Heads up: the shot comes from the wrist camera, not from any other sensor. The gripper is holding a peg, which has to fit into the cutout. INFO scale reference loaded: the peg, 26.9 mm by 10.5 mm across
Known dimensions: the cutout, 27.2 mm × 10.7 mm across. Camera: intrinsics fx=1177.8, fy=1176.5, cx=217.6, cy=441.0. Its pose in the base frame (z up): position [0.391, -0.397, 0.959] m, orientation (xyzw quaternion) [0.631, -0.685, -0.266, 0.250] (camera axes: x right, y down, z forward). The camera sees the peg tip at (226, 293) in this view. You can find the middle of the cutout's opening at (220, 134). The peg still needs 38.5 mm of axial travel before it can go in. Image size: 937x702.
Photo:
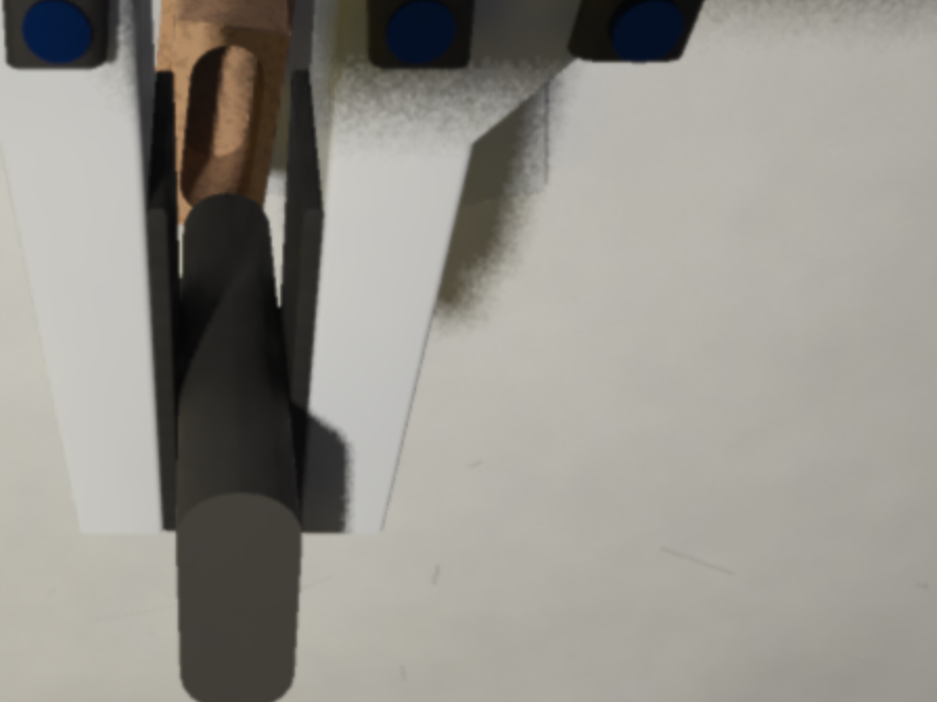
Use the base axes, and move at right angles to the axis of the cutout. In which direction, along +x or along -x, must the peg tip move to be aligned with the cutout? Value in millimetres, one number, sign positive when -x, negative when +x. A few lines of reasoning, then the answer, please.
Move right ≈ -0.4 mm, along [-0.06, -1.00, 0.00]
Move farther from the camera ≈ -0.8 mm, along [-1.00, 0.06, 0.00]
x: -0.4 × -0.06 + -0.8 × -1.0 = 0.8 mm
Answer: -0.8
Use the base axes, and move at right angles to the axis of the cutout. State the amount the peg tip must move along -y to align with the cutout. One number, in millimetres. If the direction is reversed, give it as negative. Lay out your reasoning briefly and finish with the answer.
Move right ≈ -0.4 mm, along [-0.06, -1.00, 0.00]
Move farther from the camera ≈ -0.8 mm, along [-1.00, 0.06, 0.00]
y: -0.4 × -1.0 + -0.8 × 0.06 = 0.4 mm
Answer: -0.4
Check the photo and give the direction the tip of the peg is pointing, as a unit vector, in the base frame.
[-0.09, 0.01, -1.00]
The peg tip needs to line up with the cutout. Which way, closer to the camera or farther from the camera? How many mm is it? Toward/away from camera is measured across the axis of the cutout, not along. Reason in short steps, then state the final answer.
Tip at (226, 293), cutout at (220, 134)
Gap along the axis ≈ 38.5 mm
Pushed straight in, it lands at (223, 139)
Its miss has a component of 5.0 px farther from the camera
Scale that way ≈ 6.2 px/mm
Offset = 5.0 / 6.2 = 0.8 mm
Answer: Closer, 0.8 mm
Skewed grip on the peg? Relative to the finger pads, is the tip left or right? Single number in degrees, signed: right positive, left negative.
-1
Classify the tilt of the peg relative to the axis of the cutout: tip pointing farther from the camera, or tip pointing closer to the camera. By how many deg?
Farther, 5 deg
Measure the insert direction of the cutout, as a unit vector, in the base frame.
[0.00, 0.00, -1.00]
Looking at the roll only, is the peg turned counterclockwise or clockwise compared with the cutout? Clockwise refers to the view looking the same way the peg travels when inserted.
Counterclockwise
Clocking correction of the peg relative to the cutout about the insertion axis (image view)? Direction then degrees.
CW 6 deg
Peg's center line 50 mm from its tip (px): (237, 580)
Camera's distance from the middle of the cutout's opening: 17.8 cm
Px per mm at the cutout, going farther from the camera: 6.2
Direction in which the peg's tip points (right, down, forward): [-0.01, -0.61, 0.79]
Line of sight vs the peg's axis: 31 deg
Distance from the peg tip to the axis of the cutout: 0.9 mm
